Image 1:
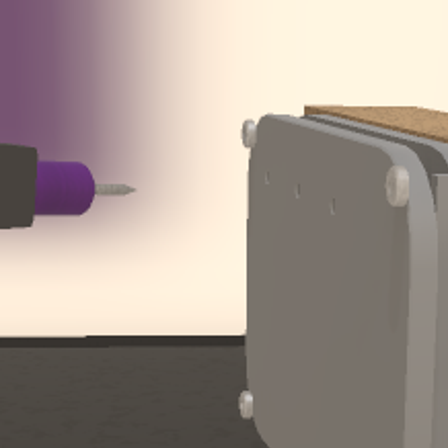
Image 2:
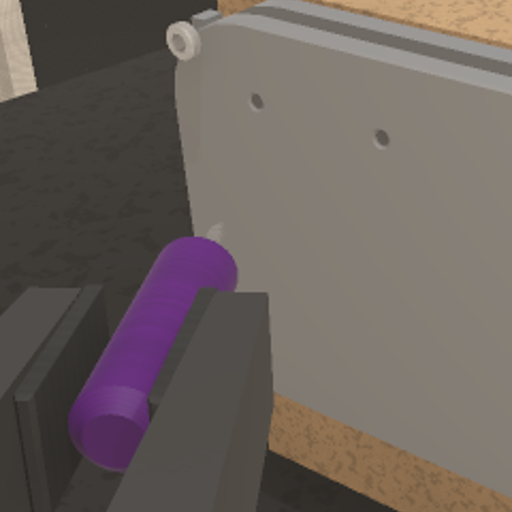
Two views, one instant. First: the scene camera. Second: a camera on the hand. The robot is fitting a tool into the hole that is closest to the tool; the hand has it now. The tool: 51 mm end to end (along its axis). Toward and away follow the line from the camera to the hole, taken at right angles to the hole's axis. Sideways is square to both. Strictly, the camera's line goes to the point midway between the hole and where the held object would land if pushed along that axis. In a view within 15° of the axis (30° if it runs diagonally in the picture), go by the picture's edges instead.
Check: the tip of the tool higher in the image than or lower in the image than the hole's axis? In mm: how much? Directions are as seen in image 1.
0.1 mm higher
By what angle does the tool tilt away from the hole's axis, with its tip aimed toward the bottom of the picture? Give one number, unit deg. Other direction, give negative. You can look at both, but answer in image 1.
+1
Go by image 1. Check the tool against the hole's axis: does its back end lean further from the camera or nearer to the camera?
nearer
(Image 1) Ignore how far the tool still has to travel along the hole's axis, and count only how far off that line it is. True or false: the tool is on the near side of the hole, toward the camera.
False
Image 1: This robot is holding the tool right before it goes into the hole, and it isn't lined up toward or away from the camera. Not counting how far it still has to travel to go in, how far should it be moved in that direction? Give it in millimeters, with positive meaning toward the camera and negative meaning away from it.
+2.0 mm
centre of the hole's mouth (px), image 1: (297, 189)
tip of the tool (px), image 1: (136, 190)
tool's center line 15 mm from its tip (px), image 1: (77, 188)
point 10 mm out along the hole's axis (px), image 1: (249, 189)
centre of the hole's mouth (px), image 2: (380, 139)
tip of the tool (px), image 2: (221, 223)
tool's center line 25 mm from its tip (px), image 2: (178, 311)
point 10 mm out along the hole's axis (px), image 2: (340, 162)
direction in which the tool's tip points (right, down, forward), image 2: [-0.01, -0.40, 0.92]
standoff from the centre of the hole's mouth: 33.0 mm
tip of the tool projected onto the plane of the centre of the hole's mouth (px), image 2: (370, 136)
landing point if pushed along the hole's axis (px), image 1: (294, 189)
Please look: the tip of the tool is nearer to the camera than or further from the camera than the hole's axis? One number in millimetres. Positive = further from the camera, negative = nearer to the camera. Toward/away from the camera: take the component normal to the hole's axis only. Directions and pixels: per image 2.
+1.7
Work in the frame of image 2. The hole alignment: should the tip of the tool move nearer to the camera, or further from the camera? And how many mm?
1.7 mm nearer
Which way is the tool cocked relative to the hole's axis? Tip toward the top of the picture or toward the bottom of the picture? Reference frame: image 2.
up
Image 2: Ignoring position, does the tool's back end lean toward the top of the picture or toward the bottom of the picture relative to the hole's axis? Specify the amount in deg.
15° down
